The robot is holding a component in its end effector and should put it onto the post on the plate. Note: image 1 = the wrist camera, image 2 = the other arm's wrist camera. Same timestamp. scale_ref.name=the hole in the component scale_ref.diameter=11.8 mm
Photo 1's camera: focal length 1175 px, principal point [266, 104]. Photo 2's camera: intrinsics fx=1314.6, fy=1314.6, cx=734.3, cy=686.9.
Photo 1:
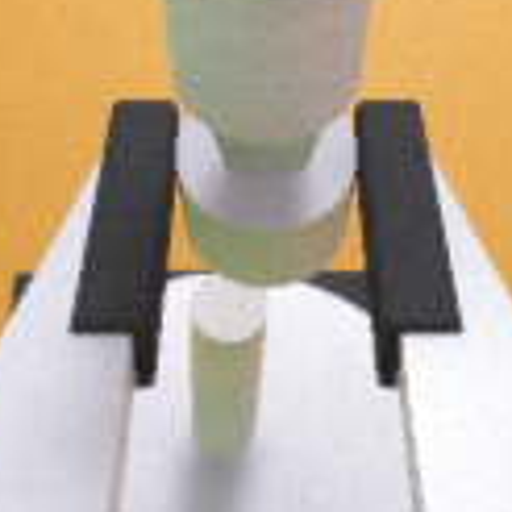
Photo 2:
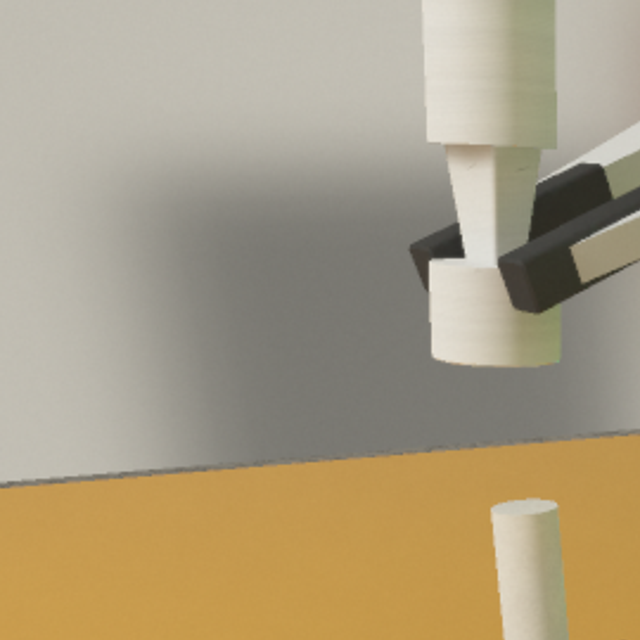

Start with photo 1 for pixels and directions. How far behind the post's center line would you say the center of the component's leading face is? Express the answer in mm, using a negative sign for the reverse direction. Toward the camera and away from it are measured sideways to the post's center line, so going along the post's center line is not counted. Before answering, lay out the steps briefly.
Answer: Photo 1: bottom at [266, 213], post at [229, 305]
Photo 2: bottom at [497, 358], post at [524, 507]
Let g be the gap along the axis, d the offset away from photo 1's camera, and s the offset to the right in photo 1
s ≈ 4.1 mm
In photo 1 it looks 11.9 mm out along the axis: 0.46 g + 0.89 d - 0.02 s = 11.9
In photo 2 it looks 25.3 mm out along the axis: 0.97 g - 0.1 d + 0.2 s = 25.3
Solving: g = 25.3 mm, d = 0.4 mm
=> 0.4
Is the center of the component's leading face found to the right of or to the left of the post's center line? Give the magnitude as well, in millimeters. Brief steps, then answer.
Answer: Bottom at [266, 213], post at [229, 305]
Gap along the axis ≈ 25.2 mm
Pushed straight on, it lands at [257, 304]
Its miss has a component of 28.2 px to the right
Scale that way ≈ 6.82 px/mm
Offset = 28.2 / 6.82 = 4.1 mm
=> Right, 4.1 mm
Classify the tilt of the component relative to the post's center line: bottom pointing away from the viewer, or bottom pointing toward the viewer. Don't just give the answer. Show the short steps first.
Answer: Bottom at [266, 213]
30 mm back along its center line: [266, 80]
If it were straight, that would be at [279, 67]
The difference has a component of 13.4 px toward the viewer
At about 7.16 px/mm, that's 13.4 / 7.16 = 1.9 mm
Its tail end leans asin(1.9 / 30) = 4° that way, so its bottom points away from the viewer
=> Away
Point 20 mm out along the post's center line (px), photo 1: [233, 234]
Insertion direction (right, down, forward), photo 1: [-0.05, 0.60, 0.80]
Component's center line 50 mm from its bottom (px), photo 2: [490, 31]
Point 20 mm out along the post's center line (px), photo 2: [513, 391]
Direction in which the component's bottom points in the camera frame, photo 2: [-0.04, 0.93, 0.36]
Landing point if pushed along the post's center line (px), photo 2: [511, 503]
